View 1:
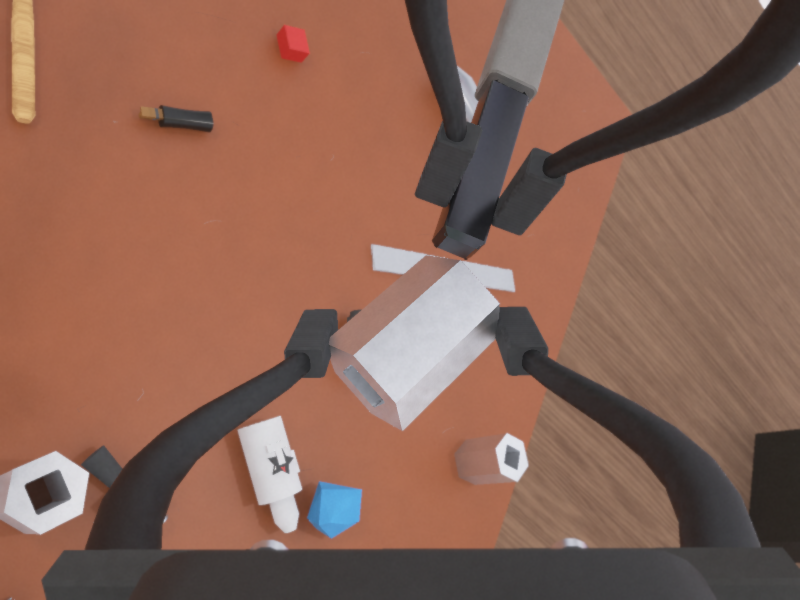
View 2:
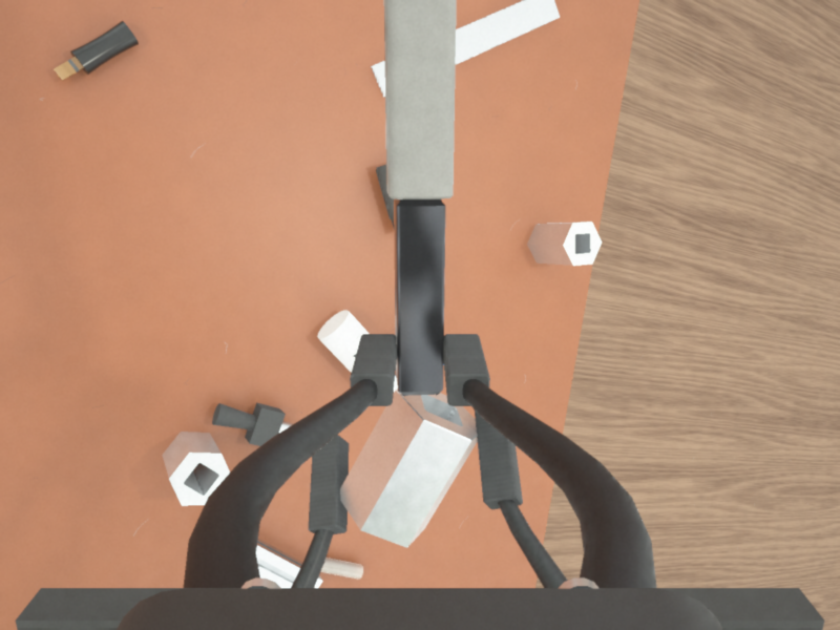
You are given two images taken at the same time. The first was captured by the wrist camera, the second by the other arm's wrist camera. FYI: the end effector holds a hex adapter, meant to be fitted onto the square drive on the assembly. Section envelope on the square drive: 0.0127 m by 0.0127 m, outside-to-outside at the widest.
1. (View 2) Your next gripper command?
Swing the hex adapter's back end 28° to the right and 4° further from the camera, pivoting on its leading end. Shift the hex adapter 0.66 cm to the left and 0.70 cm nearer to the camera. Then slide it straight on.
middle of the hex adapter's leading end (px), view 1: (462, 294)
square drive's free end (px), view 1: (456, 248)
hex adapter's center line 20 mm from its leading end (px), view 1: (414, 339)
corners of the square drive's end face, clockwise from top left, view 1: (444, 234), (479, 248), (466, 261), (433, 247)
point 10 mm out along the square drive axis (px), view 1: (446, 279)
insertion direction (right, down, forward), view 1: [0.30, -0.89, 0.34]
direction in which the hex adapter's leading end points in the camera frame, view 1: [0.70, -0.61, 0.37]
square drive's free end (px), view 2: (418, 388)
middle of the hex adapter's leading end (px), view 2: (441, 409)
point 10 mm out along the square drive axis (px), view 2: (418, 420)
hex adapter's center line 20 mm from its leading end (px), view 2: (410, 462)
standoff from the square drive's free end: 0.99 cm
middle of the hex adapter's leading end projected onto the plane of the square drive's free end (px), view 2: (441, 379)
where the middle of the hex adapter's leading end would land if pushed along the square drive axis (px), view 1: (471, 265)
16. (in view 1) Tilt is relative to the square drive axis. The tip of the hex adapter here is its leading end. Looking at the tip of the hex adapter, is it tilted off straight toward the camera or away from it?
Away
